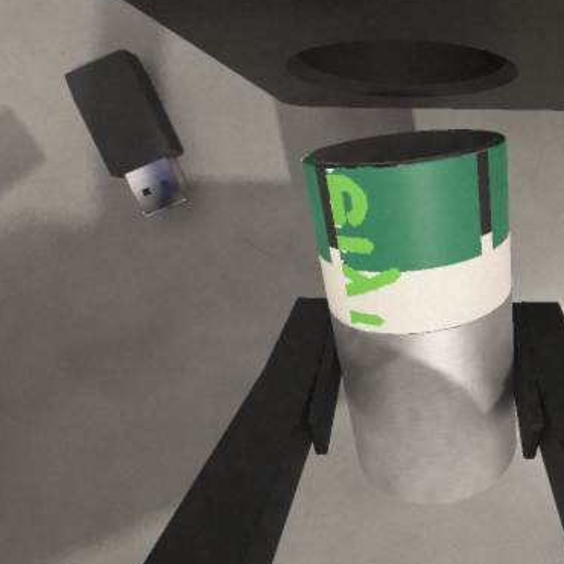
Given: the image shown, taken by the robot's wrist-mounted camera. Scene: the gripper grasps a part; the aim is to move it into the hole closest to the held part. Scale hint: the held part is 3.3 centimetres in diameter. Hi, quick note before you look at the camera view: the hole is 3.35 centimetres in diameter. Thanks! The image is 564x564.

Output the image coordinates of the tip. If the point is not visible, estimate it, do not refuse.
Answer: (403, 144)
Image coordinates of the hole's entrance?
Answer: (403, 75)
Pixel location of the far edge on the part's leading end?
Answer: (400, 131)
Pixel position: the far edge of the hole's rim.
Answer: (403, 95)
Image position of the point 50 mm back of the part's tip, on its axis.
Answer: (431, 397)
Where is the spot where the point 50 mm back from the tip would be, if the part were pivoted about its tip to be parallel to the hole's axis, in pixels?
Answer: (400, 434)
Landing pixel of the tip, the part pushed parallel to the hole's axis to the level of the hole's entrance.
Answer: (404, 70)
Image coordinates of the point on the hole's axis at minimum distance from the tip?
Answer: (402, 146)
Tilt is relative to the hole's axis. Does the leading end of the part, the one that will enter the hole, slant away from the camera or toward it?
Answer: toward
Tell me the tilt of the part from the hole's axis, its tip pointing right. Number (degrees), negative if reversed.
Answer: -7
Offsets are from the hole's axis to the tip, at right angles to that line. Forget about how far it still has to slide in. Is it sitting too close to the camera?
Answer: Yes
